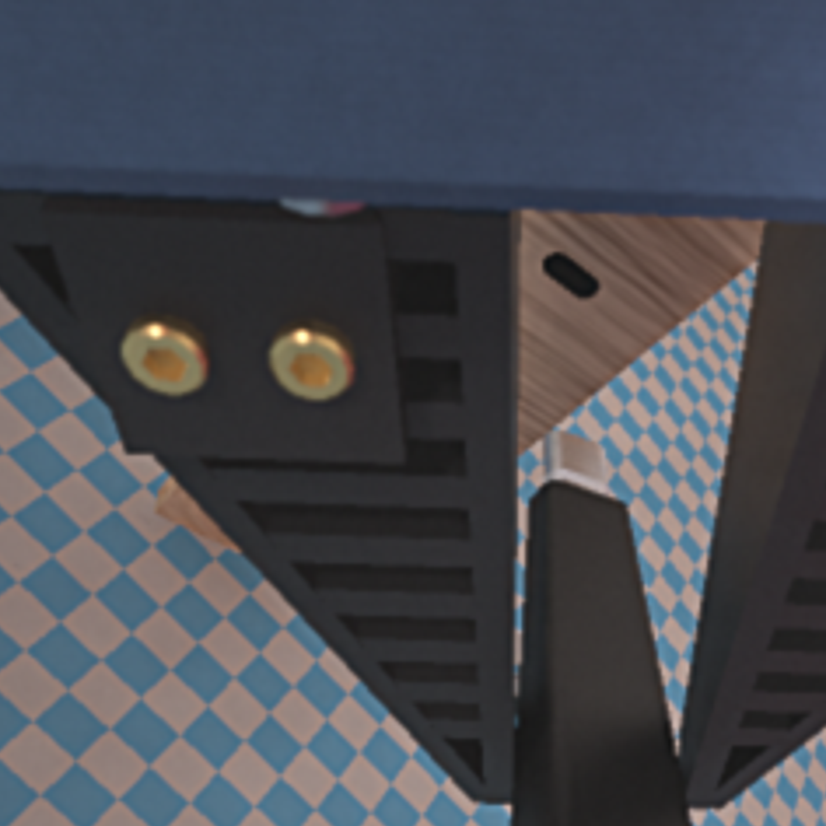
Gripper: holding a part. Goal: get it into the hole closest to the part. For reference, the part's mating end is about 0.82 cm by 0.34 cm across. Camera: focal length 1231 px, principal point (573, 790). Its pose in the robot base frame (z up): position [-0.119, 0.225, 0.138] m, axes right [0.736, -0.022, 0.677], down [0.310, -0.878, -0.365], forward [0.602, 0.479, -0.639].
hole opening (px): (571, 276)
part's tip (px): (573, 444)
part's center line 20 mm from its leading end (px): (584, 585)
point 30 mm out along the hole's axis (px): (576, 448)
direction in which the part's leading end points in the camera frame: [-0.06, -0.91, 0.41]
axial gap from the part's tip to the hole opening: 28.2 mm
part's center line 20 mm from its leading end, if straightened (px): (577, 577)
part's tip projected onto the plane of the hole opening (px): (569, 284)
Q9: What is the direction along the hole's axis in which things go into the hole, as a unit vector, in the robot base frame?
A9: [0.00, 1.00, 0.00]
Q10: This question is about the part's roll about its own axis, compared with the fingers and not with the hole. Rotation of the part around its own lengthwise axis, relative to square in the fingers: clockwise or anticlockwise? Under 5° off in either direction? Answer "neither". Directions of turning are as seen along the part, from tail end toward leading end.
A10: clockwise
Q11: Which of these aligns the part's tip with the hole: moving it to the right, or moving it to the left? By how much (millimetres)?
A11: 0.3 mm right
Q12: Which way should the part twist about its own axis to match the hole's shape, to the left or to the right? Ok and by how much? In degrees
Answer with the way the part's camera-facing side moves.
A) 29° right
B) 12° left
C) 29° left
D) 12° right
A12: D
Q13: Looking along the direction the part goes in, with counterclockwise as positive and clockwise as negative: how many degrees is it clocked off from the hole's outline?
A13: 12°
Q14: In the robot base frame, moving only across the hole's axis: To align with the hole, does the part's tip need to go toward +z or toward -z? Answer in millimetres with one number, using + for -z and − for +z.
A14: -1.1
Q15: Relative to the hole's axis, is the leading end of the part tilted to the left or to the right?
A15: left
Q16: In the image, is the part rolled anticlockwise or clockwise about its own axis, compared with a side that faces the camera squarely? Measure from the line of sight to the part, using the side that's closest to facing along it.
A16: clockwise
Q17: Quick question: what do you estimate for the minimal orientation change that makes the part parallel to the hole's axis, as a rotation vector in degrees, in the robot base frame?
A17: [-2, 0, -4]
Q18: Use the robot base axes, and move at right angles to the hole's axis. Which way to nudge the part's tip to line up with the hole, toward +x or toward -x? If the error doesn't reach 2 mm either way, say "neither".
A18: neither
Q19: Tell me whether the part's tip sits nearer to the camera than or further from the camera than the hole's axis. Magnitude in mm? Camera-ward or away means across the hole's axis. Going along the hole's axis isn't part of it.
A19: 1.3 mm further
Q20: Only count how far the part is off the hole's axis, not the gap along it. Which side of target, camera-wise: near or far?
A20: Far.
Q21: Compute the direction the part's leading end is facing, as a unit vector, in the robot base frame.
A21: [-0.08, 1.00, 0.03]
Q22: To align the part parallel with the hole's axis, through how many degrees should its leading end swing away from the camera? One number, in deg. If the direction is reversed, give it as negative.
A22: 4
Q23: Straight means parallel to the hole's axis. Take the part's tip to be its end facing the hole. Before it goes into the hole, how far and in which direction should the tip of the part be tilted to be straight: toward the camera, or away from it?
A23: 4° away from the camera
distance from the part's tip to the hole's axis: 1.3 mm
